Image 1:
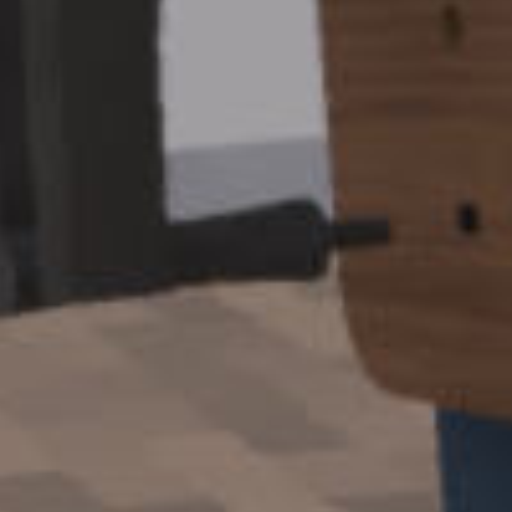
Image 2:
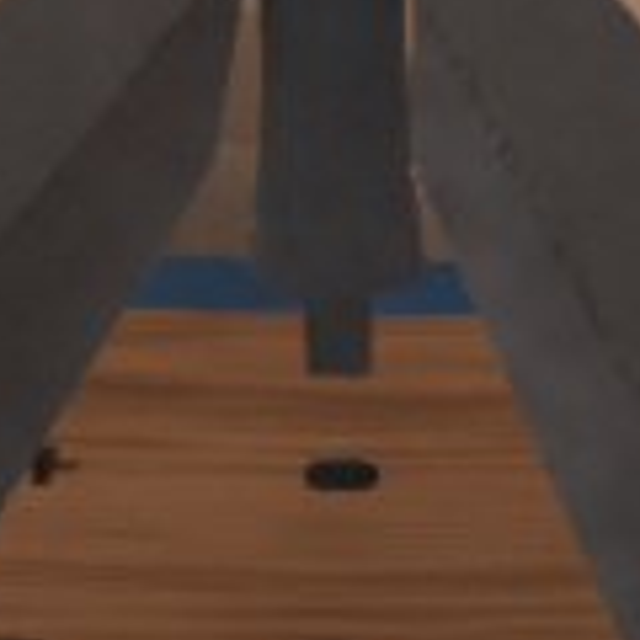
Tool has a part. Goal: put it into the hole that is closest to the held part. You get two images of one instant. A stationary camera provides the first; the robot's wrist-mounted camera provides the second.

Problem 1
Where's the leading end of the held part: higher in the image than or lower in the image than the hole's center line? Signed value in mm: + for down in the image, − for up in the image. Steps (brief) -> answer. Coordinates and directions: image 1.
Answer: Tip at (383, 229), hole at (468, 219)
Gap along the axis ≈ 8.7 mm
Pushed straight in, it lands at (468, 219)
Its miss has a component of 0.0 px down in the image
Scale that way ≈ 10.84 px/mm
Offset = 0.0 / 10.84 = 0.0 mm
=> 0.0
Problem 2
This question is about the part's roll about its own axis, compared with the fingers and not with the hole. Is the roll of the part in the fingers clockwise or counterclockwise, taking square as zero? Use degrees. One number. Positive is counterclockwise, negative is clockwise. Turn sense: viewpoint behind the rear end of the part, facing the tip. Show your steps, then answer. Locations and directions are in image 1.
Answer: Across its tip, its midline runs from (382, 215) to (384, 243)
Square in the fingers, that would run from (382, 215) to (384, 243)
So it's rolled about 0°
=> 0
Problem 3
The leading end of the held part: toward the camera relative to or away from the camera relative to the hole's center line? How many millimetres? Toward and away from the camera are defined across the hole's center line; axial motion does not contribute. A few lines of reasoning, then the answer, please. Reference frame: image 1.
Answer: Image 1: tip at (383, 229), hole at (468, 219)
Image 2: tip at (338, 365), hole at (341, 474)
Let g be the gap along the axis, d the offset away from image 1's camera, and s the offset downward in image 1
s ≈ 0.0 mm
In image 1 it looks 7.9 mm out along the axis: 0.9 g + 0.43 d = 7.9
In image 2 it looks 0.0 mm across the axis (right is positive): 1.0 d - 0.06 s = 0.0
Solving: g = 8.8 mm, d = 0.0 mm
=> 0.0 mm
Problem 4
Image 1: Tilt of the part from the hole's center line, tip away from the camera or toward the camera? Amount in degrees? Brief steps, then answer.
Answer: If it were straight, the part would be seen about 65° from end-on
It's seen about 65° from end-on
Its rear end leans 65 - 65 = 0°
=> 0°
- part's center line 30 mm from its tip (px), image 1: (84, 265)
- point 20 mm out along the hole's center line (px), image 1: (272, 243)
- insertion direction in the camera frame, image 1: [0.92, -0.05, 0.38]
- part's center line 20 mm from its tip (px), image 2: (333, 82)
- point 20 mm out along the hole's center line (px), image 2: (335, 211)
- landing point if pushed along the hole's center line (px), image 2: (341, 474)
